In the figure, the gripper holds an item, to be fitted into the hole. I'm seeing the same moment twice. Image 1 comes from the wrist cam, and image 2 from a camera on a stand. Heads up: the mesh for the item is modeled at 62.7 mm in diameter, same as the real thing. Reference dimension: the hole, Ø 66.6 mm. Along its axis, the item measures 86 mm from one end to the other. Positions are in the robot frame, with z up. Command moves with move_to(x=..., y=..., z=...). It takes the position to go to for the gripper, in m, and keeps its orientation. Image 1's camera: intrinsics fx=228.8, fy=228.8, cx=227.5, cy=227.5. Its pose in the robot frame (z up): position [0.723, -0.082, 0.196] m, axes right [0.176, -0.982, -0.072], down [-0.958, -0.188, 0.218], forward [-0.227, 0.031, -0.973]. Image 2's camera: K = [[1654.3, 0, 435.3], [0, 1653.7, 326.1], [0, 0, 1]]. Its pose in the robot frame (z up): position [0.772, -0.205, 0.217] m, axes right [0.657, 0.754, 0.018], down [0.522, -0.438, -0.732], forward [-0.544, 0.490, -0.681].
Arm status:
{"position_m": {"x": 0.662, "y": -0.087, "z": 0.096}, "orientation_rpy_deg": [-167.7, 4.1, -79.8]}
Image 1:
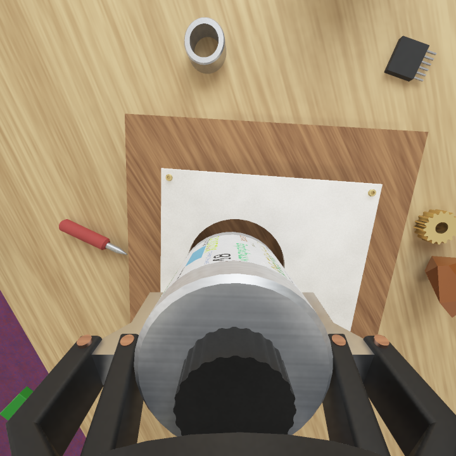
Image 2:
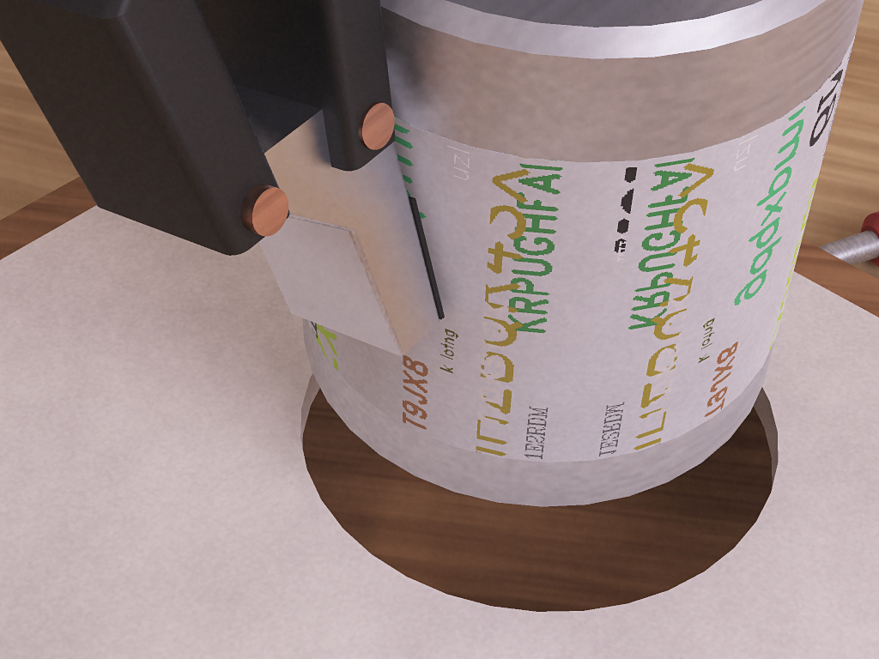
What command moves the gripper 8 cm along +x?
move_to(x=0.742, y=-0.087, z=0.096)
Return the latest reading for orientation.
[-167.7, 4.1, -79.8]
